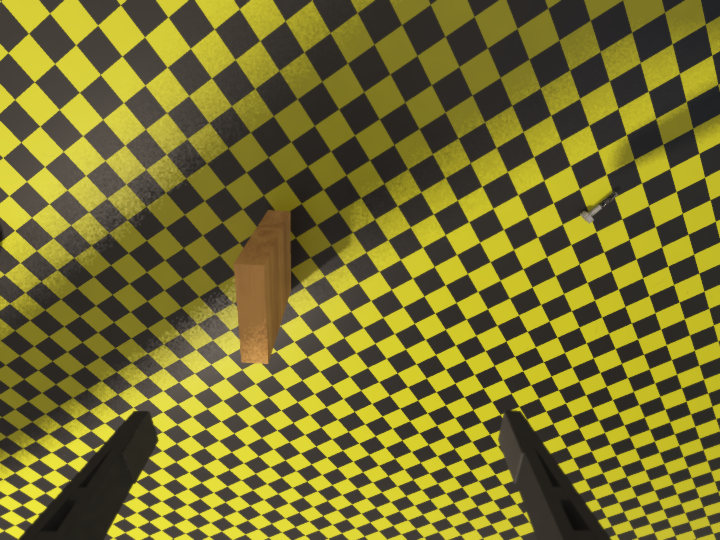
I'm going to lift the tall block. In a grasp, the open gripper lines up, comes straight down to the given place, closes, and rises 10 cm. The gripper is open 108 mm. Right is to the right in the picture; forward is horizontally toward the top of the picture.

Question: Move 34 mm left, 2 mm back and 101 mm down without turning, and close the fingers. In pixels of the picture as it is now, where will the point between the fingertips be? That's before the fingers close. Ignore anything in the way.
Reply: (278, 279)

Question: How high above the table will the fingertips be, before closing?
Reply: 18 mm

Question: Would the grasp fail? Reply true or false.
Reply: false

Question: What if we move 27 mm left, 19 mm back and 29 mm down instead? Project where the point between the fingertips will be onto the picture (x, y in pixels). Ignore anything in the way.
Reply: (267, 403)

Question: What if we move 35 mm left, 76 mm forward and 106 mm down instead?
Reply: (262, 125)
